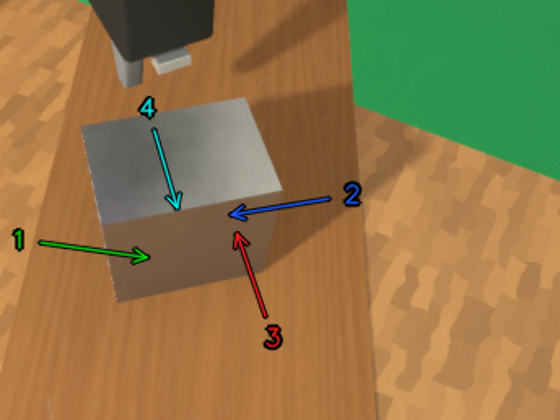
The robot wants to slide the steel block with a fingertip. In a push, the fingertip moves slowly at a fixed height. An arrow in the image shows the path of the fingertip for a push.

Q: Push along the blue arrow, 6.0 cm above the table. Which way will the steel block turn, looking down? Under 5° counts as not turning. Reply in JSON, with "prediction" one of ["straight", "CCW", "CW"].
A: {"prediction": "CW"}
